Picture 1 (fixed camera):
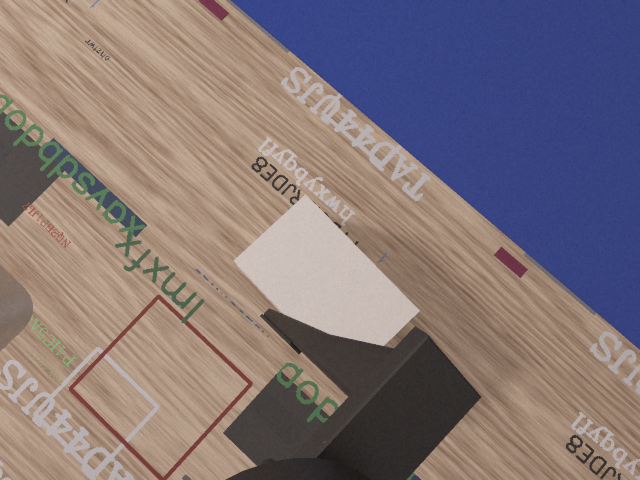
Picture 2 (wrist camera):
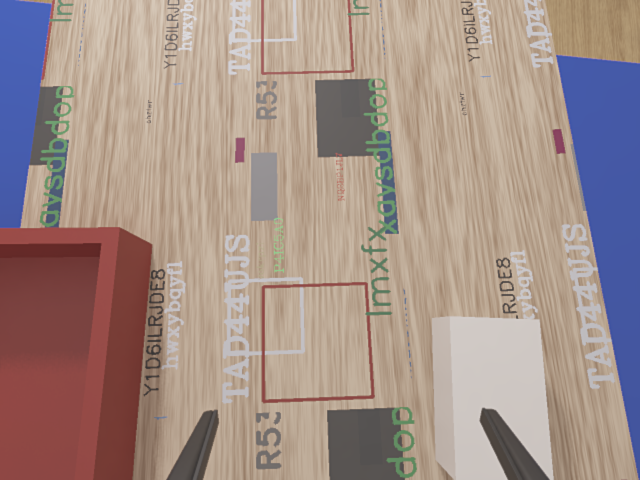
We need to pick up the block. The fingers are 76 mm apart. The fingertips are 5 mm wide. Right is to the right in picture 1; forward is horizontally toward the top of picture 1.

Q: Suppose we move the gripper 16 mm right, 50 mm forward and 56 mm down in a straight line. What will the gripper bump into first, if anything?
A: The block
